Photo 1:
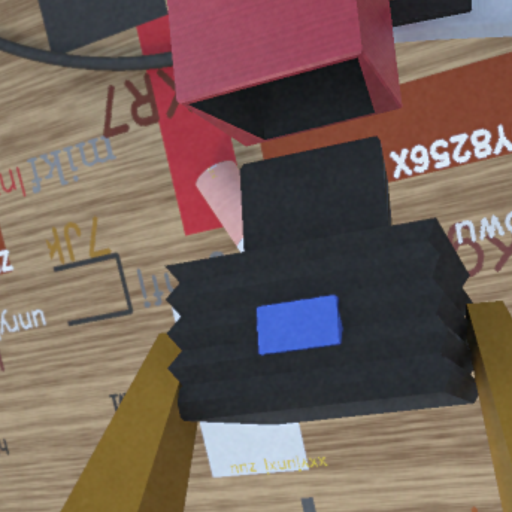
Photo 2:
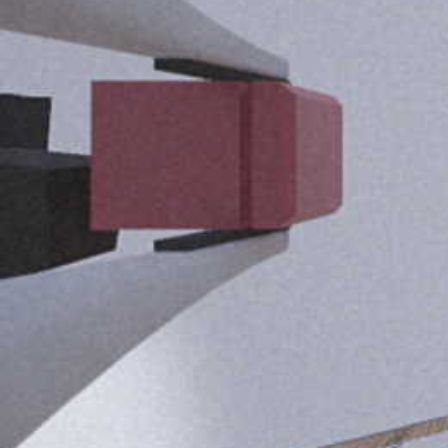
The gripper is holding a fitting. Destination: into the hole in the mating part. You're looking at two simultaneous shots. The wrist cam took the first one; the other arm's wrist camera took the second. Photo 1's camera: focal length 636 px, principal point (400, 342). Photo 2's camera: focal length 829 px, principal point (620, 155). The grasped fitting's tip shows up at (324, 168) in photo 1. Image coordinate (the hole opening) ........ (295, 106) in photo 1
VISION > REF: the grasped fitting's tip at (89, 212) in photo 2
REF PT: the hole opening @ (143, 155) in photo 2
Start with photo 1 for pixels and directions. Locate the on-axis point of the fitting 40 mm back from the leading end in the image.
(339, 371)
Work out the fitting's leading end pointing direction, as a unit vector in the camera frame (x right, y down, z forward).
[-0.09, -0.98, 0.17]
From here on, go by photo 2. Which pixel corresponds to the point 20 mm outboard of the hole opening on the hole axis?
(19, 155)
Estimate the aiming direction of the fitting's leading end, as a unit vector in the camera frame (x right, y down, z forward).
[0.99, 0.10, 0.09]
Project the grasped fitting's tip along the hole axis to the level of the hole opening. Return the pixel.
(142, 212)
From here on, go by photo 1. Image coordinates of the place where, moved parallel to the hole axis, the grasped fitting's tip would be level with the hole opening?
(319, 125)
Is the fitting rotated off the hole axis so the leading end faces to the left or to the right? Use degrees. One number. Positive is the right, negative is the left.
2
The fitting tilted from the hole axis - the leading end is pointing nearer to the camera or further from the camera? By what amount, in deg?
further, 5 deg
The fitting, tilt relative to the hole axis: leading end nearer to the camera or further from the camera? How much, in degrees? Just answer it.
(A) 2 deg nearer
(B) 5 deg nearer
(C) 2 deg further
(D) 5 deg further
D
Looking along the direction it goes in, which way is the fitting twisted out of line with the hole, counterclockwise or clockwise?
It's twisted 3° clockwise out of line.
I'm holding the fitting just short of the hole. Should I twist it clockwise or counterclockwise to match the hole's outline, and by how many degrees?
Counterclockwise, 3 degrees.
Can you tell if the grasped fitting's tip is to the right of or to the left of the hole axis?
right
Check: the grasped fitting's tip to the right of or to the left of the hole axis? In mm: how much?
right, 4.0 mm
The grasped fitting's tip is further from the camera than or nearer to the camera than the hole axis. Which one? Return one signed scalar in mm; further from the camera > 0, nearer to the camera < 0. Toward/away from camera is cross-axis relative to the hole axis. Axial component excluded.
8.9
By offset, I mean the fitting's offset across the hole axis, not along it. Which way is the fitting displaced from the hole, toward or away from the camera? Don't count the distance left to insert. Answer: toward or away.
away
